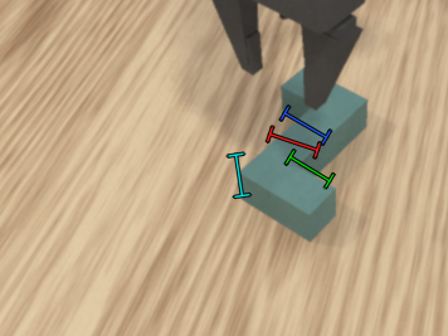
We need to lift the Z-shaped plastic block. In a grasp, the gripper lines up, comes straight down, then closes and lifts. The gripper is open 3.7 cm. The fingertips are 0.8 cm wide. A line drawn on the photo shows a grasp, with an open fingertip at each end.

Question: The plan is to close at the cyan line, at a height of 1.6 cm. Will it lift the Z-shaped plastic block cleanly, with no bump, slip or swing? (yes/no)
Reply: no
